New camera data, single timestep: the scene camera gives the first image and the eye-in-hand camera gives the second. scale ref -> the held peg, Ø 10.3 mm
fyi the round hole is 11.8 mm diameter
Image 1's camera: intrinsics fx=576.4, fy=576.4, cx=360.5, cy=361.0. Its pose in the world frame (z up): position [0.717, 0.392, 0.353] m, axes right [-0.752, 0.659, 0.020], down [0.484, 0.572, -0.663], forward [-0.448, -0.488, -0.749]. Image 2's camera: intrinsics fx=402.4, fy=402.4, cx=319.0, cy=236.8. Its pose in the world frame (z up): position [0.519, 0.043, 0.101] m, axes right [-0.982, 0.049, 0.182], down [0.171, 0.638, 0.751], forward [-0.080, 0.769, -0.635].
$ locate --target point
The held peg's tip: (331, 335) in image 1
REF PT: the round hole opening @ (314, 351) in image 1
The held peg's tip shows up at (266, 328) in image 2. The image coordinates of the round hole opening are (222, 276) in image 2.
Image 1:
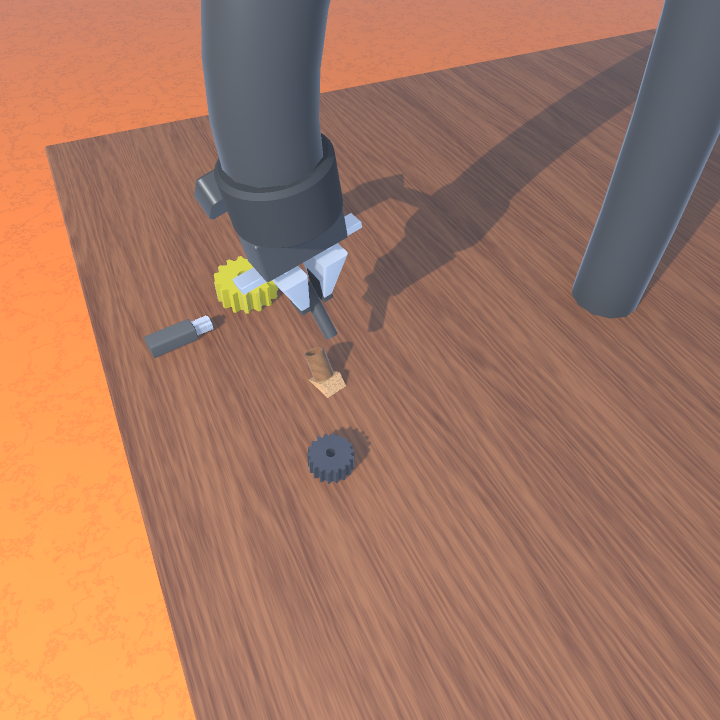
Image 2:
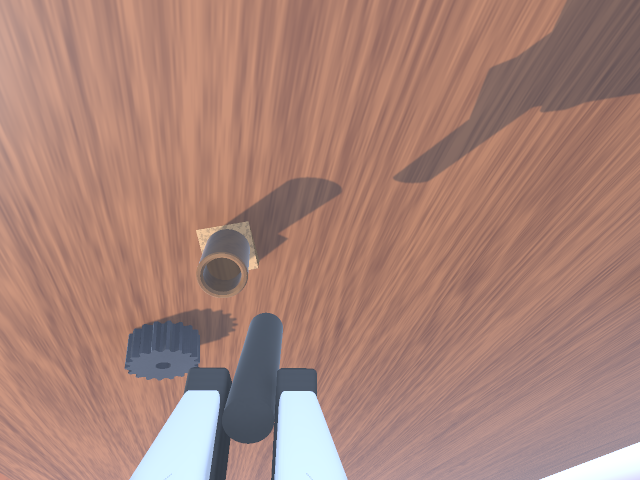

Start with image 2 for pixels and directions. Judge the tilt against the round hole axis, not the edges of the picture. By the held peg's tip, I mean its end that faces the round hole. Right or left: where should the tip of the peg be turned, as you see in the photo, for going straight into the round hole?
left
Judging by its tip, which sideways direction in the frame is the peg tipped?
Right
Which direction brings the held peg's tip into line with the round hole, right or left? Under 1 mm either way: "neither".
left
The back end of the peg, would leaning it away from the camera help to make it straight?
Yes
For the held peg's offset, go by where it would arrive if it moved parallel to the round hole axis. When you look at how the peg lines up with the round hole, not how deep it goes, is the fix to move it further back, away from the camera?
No
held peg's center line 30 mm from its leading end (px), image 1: (312, 301)
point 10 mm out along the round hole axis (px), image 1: (309, 339)
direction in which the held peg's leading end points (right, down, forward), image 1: [0.45, 0.84, 0.30]
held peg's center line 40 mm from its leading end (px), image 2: (250, 408)
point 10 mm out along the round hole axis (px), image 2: (219, 290)
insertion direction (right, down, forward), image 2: [-0.13, -0.33, 0.93]
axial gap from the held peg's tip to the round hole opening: 9.9 mm
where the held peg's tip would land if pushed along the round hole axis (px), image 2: (265, 312)
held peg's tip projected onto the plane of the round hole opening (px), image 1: (336, 347)
